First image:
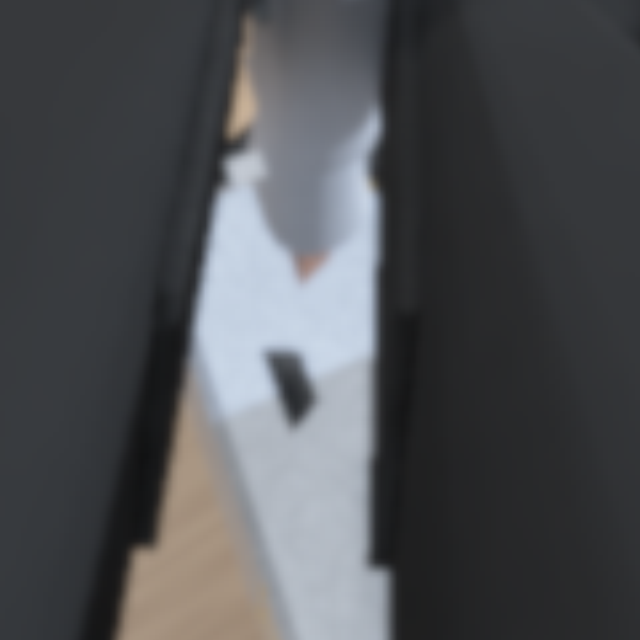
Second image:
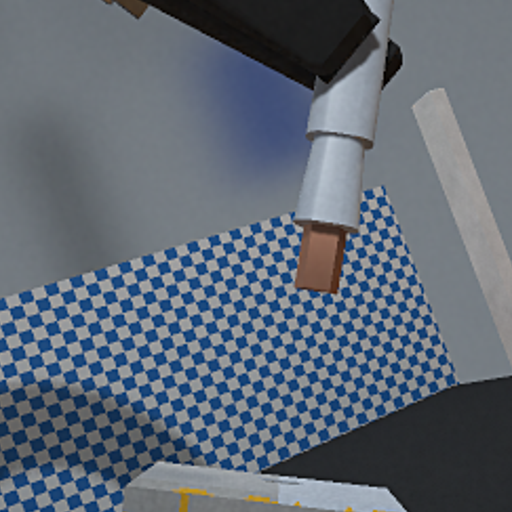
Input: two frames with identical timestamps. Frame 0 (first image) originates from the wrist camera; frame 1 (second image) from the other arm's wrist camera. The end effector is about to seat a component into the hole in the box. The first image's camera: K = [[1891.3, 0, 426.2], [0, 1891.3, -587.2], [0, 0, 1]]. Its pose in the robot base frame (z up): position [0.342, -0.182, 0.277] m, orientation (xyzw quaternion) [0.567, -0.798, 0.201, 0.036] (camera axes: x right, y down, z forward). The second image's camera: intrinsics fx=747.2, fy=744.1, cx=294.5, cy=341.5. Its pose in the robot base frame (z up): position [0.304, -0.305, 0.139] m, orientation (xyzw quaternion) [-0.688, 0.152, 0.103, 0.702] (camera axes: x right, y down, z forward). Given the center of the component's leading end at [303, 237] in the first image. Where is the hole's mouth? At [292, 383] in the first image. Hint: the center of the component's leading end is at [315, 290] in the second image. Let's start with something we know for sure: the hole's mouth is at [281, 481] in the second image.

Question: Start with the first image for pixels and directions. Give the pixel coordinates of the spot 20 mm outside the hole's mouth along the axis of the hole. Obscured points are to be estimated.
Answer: [303, 294]
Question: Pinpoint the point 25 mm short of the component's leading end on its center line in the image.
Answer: [313, 62]
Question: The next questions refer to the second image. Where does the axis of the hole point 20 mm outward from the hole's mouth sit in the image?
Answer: [298, 334]
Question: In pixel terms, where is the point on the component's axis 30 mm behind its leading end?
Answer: [349, 75]
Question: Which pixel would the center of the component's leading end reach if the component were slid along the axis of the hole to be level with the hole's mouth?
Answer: [292, 483]
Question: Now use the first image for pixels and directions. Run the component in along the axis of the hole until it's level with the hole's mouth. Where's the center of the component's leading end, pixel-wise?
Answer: [289, 360]
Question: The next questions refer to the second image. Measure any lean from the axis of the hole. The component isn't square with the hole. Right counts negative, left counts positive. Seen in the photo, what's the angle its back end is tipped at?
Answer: -2°
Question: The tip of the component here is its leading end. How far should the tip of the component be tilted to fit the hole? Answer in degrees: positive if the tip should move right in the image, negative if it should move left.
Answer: +2°
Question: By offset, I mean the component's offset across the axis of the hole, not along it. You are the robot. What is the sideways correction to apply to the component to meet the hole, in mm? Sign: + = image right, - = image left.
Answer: -1.6 mm
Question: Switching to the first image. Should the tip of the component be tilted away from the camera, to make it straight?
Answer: Yes
